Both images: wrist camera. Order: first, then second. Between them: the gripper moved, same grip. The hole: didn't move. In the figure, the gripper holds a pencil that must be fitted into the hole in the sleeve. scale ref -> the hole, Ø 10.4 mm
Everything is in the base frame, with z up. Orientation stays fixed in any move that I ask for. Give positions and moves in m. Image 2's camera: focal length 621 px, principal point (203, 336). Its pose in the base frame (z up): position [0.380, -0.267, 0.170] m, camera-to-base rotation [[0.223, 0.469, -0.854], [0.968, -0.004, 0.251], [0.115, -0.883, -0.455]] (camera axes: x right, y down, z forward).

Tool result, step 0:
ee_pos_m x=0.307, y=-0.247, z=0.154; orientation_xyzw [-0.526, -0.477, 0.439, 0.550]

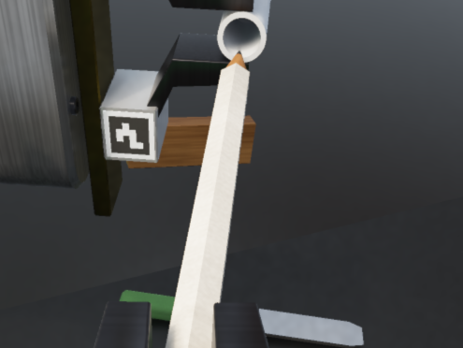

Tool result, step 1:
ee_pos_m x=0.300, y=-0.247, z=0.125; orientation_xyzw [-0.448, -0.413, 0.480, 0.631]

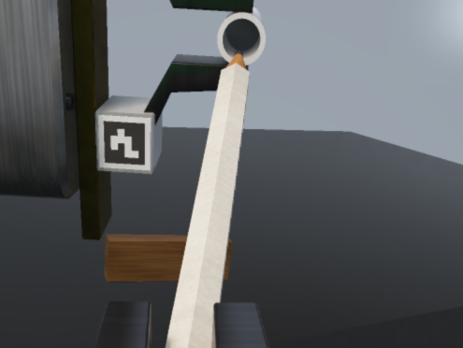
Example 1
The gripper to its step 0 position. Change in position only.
x=0.007, y=0.000, z=0.029
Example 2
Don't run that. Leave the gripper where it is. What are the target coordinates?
x=0.300, y=-0.247, z=0.125
